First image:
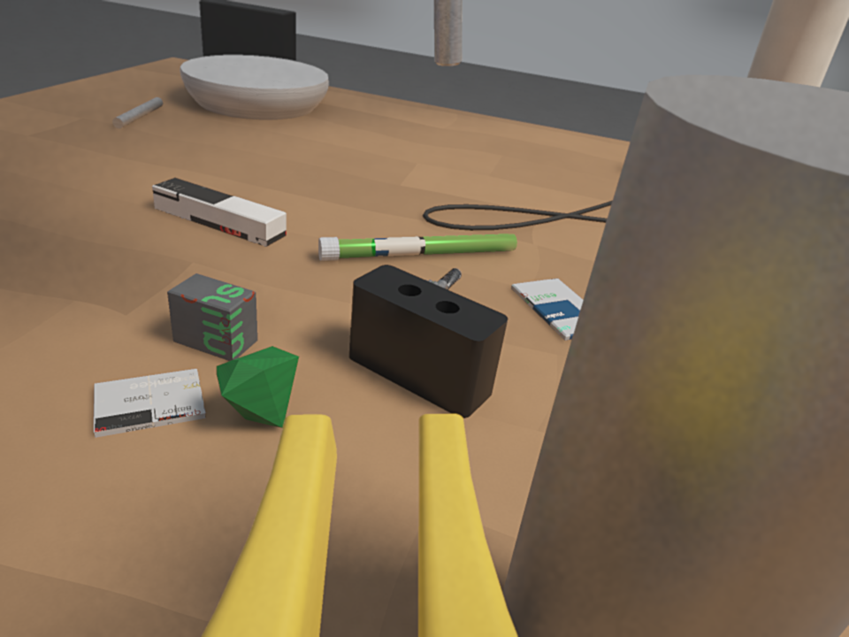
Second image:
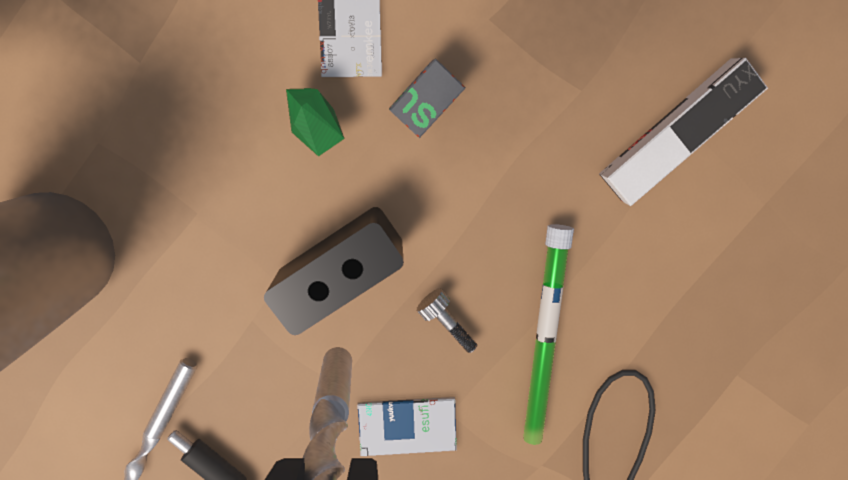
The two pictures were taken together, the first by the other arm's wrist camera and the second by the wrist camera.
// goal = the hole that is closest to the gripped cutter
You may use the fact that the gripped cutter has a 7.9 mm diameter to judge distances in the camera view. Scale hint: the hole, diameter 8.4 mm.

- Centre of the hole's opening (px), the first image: [409, 290]
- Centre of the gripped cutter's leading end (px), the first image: [448, 63]
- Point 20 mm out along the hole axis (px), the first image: [415, 238]
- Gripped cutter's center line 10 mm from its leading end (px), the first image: [448, 25]
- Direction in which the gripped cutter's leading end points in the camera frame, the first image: [0.02, 0.84, 0.54]
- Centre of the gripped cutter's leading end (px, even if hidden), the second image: [337, 360]
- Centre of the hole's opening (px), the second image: [352, 269]
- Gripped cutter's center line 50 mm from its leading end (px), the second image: [327, 434]
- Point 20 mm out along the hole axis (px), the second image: [349, 284]
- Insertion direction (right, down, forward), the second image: [-0.06, -0.24, 0.97]
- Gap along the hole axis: 75.2 mm
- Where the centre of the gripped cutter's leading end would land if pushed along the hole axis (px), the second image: [353, 279]
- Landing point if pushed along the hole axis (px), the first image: [420, 288]
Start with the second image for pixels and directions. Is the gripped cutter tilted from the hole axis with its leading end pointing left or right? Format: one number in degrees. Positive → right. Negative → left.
-0.8
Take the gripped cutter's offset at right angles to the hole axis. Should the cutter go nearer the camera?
Yes
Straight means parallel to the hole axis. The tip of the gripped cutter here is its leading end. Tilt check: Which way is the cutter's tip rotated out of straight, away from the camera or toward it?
The tip is rotated 7.4° away from the camera.
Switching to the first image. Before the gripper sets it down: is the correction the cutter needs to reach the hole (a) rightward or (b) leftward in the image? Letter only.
b
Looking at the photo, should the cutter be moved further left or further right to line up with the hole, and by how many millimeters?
Further left, 3.6 mm
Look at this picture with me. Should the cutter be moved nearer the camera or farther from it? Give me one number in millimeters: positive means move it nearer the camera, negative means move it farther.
+1.9 mm
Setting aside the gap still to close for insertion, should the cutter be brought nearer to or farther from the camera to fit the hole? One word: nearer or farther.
nearer
